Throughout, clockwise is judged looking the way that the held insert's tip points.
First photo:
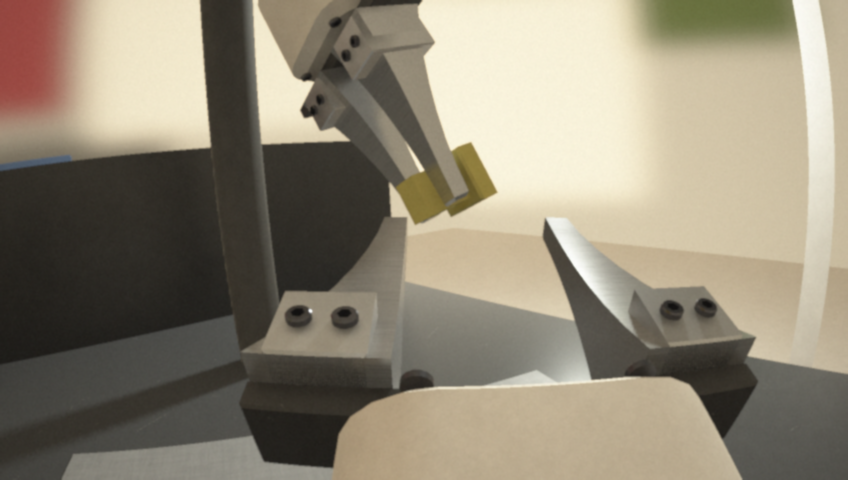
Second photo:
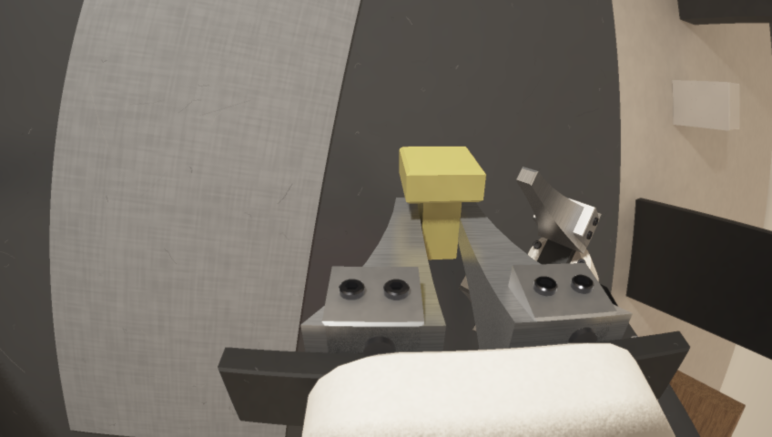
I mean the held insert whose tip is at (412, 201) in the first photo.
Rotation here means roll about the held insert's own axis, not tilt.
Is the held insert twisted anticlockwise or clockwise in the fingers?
anticlockwise
